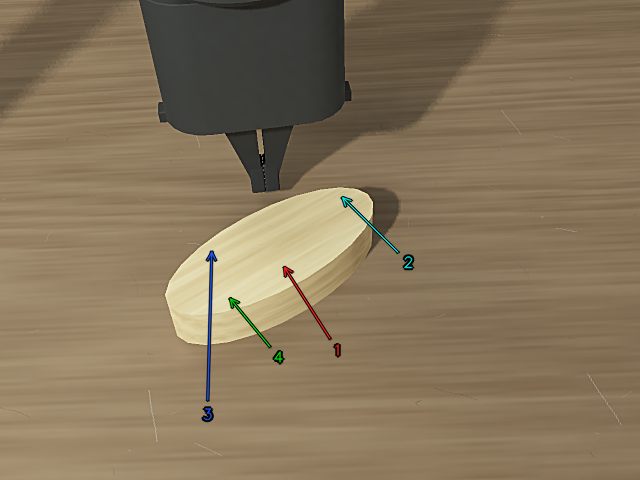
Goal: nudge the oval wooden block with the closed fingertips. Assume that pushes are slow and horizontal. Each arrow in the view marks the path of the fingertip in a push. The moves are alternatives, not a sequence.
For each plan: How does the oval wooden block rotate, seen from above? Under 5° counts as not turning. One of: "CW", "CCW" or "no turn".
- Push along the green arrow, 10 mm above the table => CW
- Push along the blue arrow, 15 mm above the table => CW
